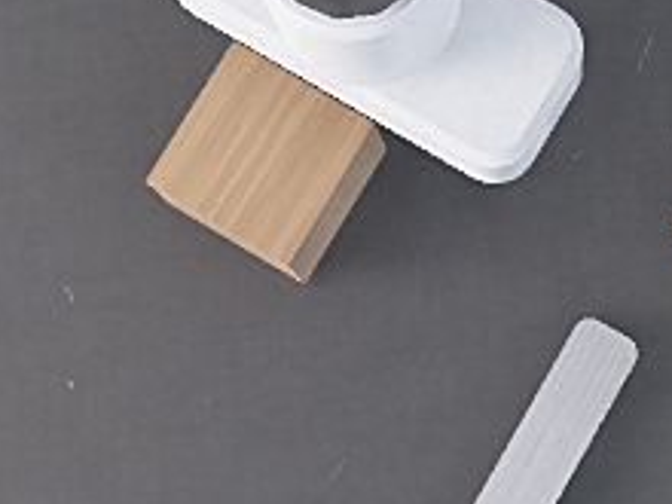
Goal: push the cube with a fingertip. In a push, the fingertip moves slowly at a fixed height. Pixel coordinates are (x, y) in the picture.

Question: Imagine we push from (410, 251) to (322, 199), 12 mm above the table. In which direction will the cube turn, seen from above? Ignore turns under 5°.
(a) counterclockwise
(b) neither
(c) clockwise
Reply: b
